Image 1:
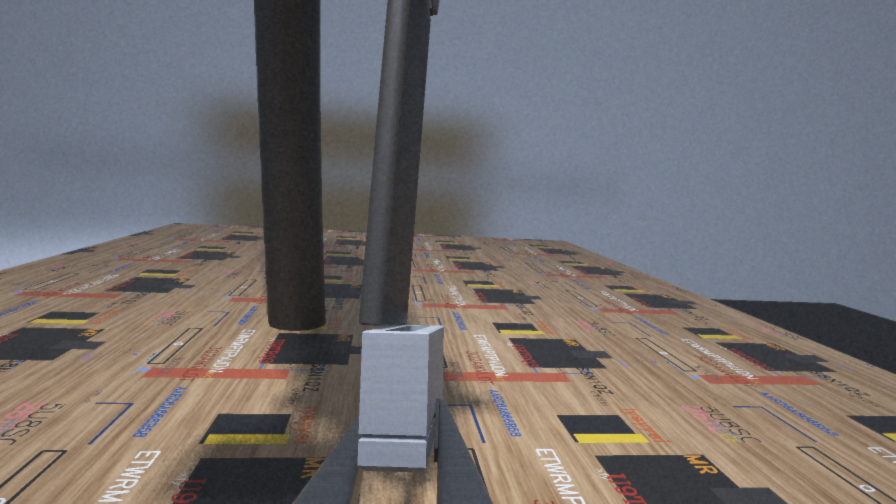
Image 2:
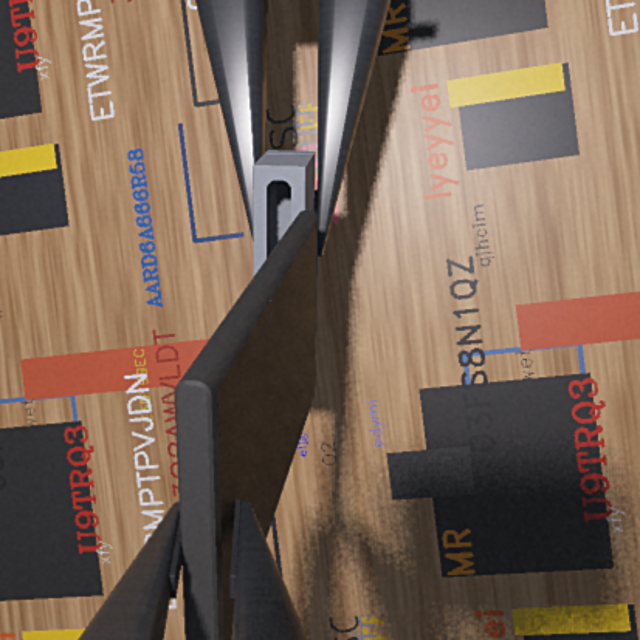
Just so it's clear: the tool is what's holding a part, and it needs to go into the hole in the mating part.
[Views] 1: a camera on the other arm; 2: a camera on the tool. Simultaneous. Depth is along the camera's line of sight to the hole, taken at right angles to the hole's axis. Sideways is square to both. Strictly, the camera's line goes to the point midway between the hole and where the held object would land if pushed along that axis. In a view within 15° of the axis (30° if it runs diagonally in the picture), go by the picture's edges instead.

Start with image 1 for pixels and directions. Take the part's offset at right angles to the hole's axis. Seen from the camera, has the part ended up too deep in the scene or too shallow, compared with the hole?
Too deep
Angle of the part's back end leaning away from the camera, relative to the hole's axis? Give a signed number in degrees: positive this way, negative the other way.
0
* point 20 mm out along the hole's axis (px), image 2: [270, 299]
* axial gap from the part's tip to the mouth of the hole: 0.7 mm
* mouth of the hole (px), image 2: [278, 280]
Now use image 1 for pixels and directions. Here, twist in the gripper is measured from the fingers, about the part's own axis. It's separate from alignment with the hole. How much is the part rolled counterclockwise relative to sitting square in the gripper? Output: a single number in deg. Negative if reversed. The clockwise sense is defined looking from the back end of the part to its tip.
0
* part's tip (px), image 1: [386, 324]
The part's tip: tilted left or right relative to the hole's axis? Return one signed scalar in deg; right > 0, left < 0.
-3
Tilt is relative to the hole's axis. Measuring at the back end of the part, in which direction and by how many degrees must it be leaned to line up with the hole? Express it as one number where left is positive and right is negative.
+3°
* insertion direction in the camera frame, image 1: [-0.02, 0.99, -0.11]
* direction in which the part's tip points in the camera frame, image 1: [-0.07, 0.99, -0.13]
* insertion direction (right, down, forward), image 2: [0.13, -0.29, 0.95]
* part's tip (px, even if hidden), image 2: [307, 307]
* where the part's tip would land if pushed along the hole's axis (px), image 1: [386, 326]
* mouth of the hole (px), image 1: [412, 327]
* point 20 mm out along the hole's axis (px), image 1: [413, 269]
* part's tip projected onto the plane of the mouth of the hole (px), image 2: [307, 306]
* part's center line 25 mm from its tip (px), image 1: [392, 255]
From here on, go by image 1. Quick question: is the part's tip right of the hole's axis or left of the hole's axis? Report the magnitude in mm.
8.9 mm left
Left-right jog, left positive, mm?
-8.9 mm
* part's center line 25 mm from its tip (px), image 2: [294, 333]
